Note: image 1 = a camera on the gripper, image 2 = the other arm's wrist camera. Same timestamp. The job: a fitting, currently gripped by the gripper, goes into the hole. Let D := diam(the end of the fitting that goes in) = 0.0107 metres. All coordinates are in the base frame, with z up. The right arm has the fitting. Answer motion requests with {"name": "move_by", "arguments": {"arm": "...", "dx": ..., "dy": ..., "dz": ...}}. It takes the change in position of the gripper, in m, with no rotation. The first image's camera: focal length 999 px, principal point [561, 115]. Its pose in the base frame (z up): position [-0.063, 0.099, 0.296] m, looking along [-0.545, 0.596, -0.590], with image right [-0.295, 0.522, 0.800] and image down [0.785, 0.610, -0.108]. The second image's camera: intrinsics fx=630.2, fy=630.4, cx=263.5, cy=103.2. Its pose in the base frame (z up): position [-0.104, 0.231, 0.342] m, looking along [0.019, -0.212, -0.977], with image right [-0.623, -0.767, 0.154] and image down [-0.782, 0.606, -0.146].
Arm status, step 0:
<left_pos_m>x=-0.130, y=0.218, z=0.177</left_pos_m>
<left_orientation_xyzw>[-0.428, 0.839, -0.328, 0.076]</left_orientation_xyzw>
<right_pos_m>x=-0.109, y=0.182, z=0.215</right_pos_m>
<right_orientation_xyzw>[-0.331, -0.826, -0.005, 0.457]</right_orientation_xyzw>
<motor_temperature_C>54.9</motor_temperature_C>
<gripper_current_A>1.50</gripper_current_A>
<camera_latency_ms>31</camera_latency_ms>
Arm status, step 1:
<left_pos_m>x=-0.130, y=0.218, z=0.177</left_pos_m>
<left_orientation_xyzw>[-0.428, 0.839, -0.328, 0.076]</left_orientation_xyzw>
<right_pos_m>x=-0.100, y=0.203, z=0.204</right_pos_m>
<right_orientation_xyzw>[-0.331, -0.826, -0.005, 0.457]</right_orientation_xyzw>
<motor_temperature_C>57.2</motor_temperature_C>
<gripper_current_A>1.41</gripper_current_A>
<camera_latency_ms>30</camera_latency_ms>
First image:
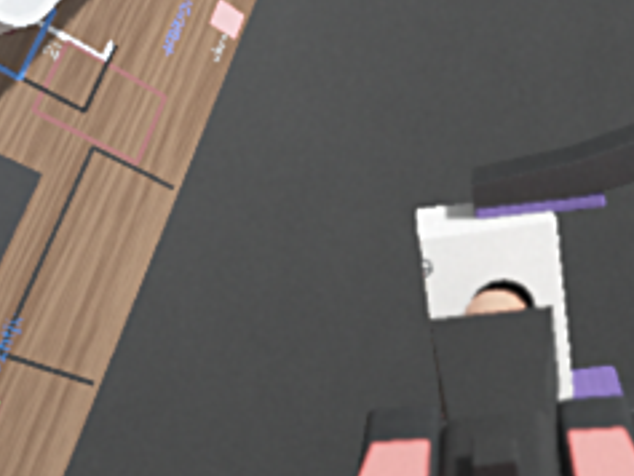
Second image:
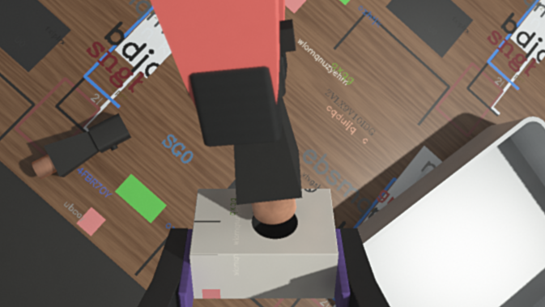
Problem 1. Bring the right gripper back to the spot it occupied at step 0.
{"name": "move_by", "arguments": {"arm": "right", "dx": -0.009, "dy": -0.021, "dz": 0.011}}

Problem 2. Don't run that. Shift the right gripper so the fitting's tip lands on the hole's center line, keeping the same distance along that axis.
{"name": "move_by", "arguments": {"arm": "right", "dx": -0.001, "dy": 0.001, "dz": 0.001}}

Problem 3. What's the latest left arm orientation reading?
[-0.428, 0.839, -0.328, 0.076]
